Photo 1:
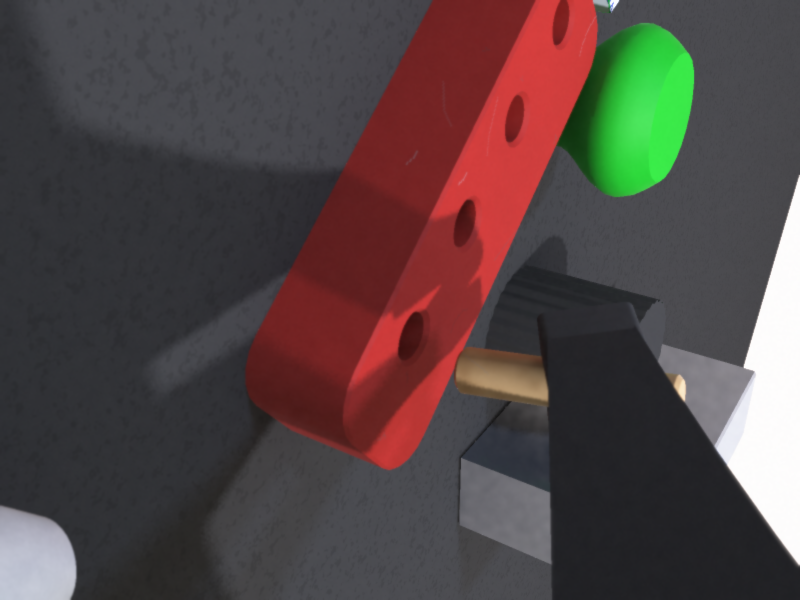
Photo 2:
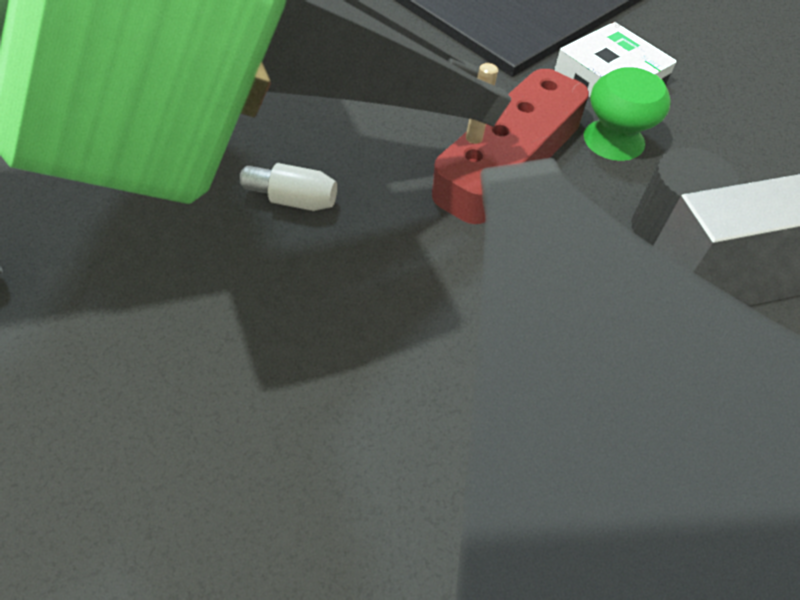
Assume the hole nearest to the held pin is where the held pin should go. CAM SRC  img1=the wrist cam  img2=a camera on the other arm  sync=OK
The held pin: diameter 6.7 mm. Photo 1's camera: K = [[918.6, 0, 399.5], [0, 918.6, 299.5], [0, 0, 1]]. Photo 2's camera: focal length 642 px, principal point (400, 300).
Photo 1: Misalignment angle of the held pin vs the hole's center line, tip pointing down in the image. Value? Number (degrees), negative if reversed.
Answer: +10

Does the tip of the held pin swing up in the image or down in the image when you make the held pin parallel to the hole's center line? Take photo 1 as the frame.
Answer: up

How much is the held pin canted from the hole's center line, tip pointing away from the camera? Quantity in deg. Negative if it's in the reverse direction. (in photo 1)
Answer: 0

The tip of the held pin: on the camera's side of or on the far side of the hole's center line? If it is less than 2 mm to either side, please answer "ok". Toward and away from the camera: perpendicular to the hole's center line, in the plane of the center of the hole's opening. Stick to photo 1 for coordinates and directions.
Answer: ok

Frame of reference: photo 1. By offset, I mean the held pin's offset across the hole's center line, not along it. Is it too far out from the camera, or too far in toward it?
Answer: Too far in toward the camera, 0.6 mm.
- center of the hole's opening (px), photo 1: (414, 337)
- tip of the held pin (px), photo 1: (461, 369)
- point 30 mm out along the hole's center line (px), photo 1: (607, 400)
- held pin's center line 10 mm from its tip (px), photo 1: (528, 379)
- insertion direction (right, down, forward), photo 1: [-0.84, -0.26, 0.47]
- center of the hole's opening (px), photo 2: (474, 154)
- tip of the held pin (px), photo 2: (473, 139)
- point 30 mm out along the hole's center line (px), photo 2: (484, 92)
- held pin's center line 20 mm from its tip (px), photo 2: (483, 93)
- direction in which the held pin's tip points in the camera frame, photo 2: [-0.10, 0.68, 0.72]
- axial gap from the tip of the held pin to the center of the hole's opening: 9.1 mm
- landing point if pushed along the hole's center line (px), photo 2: (471, 157)
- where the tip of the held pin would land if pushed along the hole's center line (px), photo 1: (407, 351)

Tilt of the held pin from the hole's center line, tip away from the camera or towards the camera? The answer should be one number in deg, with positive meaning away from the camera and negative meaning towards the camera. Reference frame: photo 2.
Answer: -9
